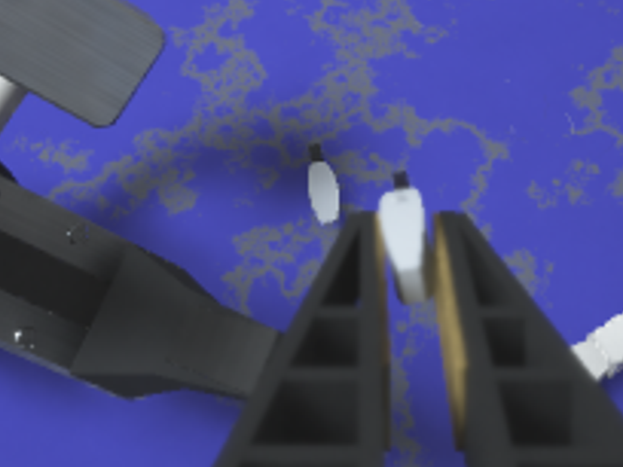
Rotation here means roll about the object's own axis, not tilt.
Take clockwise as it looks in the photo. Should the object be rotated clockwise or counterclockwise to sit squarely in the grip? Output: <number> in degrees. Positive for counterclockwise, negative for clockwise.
-10
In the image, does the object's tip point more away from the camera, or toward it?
Away
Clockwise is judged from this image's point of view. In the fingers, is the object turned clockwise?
No
